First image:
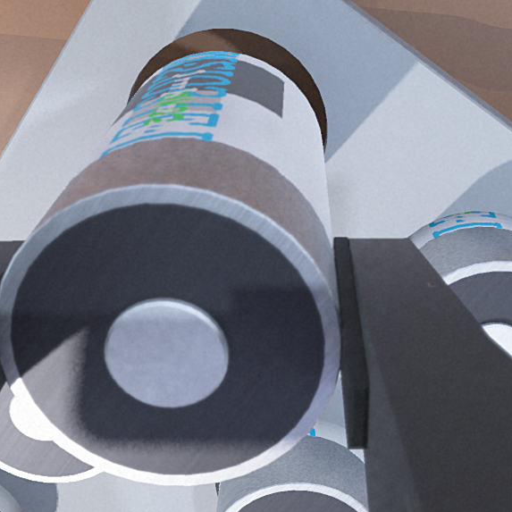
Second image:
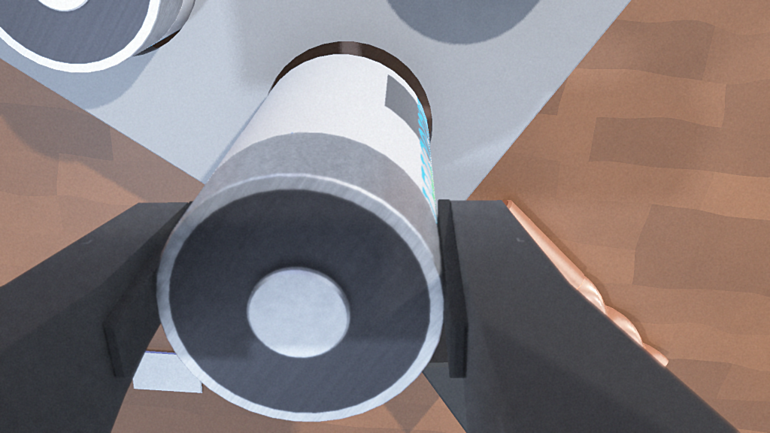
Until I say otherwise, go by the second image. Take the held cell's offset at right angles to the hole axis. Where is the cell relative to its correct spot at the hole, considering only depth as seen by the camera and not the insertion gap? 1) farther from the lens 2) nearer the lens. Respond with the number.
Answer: 2

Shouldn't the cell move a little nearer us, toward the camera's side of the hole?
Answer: No
